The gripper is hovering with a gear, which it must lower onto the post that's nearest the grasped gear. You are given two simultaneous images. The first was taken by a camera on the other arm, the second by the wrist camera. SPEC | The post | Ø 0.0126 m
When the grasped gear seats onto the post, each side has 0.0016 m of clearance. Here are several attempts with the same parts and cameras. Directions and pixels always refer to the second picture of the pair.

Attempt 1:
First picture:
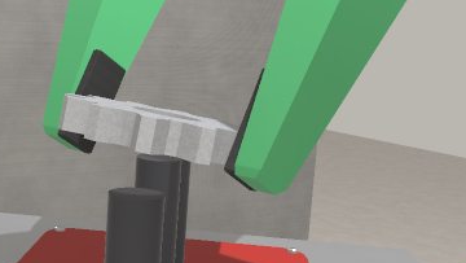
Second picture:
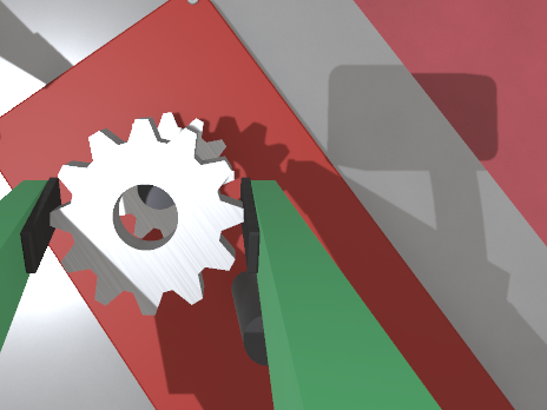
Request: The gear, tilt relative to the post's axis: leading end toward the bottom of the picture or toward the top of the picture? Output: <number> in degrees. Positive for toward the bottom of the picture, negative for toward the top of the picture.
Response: -7.7
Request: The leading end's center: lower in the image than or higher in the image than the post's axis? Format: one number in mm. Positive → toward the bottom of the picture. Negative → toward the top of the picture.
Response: 5
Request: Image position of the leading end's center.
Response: [150, 209]
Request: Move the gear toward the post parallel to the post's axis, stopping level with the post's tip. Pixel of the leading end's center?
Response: [153, 205]
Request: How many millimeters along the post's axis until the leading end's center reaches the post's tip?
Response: 11 mm

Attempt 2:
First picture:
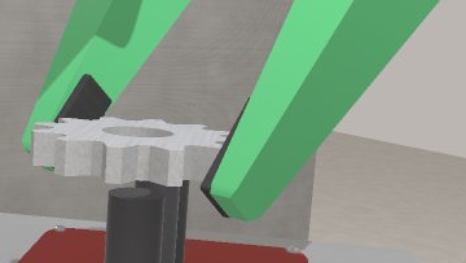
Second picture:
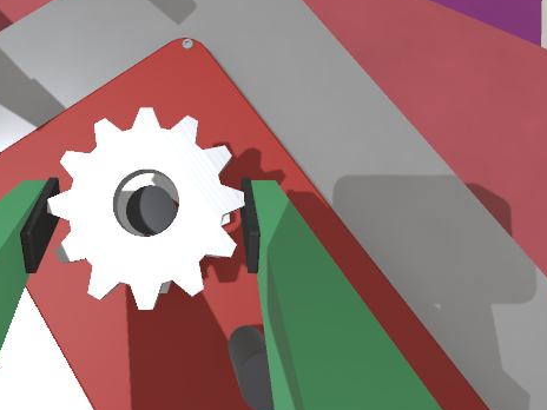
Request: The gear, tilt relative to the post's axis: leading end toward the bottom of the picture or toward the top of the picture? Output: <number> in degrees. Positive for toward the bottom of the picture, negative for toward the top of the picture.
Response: 0.0
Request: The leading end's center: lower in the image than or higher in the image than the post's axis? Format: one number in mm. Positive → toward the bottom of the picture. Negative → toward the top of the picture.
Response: -1
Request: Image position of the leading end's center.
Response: [148, 204]
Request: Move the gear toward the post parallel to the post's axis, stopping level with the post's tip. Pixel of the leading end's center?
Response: [151, 207]
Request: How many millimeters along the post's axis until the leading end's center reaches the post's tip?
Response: 7 mm

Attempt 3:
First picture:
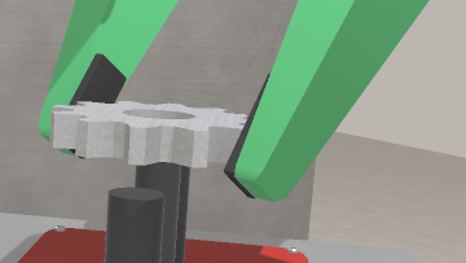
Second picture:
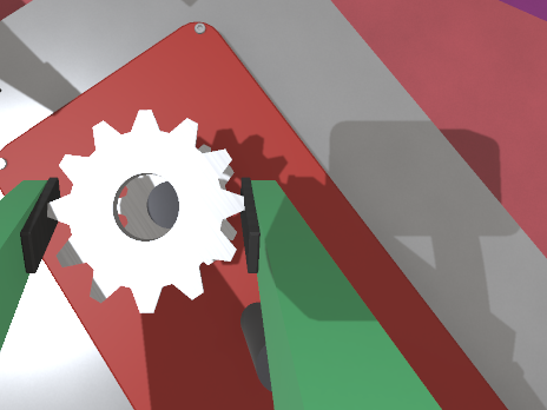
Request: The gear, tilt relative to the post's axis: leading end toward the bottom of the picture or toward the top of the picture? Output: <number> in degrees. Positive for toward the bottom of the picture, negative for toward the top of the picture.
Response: 0.0
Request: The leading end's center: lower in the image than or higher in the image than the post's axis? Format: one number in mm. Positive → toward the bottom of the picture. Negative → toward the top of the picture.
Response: 0
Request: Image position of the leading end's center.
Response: [148, 206]
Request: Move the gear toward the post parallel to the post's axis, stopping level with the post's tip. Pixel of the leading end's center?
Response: [152, 206]
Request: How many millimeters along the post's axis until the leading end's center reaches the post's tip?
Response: 11 mm
